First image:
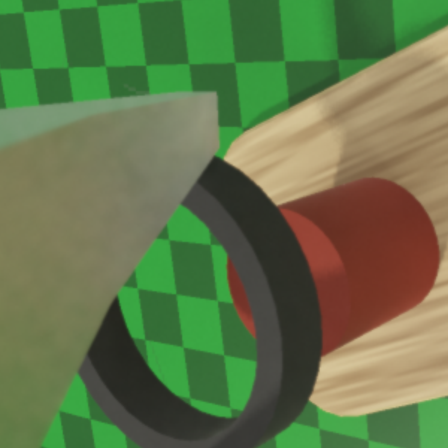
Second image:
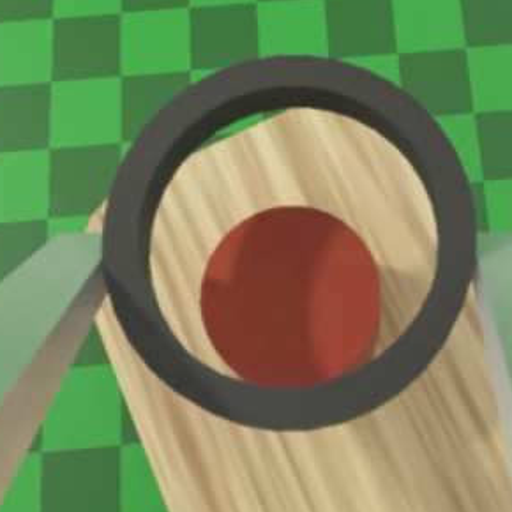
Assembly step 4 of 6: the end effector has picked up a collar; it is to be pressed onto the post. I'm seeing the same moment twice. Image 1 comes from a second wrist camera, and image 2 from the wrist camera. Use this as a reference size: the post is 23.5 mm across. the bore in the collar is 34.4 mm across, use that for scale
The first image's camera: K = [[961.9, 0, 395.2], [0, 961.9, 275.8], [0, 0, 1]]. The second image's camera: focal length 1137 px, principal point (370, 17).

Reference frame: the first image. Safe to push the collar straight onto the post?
Yes. It's lined up and straight, so slide it straight on.
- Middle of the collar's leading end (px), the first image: (200, 300)
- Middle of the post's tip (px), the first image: (286, 286)
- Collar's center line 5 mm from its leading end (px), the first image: (174, 311)
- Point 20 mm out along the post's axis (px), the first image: (188, 327)
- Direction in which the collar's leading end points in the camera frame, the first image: [0.55, -0.26, 0.79]
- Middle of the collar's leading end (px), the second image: (294, 244)
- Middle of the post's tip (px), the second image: (290, 294)
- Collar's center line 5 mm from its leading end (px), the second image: (291, 234)
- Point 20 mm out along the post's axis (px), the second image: (279, 262)
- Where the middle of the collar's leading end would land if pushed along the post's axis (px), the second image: (300, 267)
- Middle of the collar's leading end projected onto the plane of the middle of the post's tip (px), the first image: (267, 273)

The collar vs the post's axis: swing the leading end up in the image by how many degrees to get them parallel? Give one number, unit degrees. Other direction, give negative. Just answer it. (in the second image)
0
